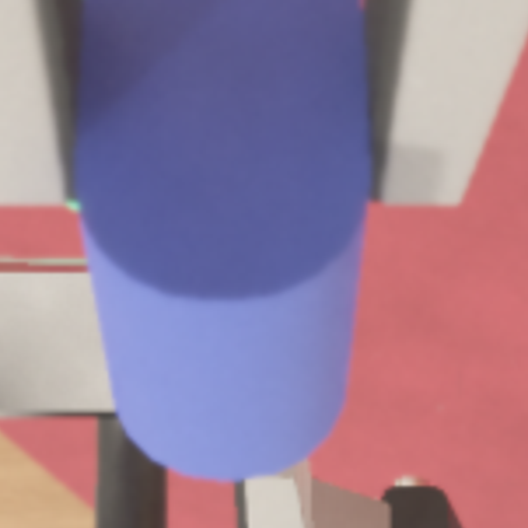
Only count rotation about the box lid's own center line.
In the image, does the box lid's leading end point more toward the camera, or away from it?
Away
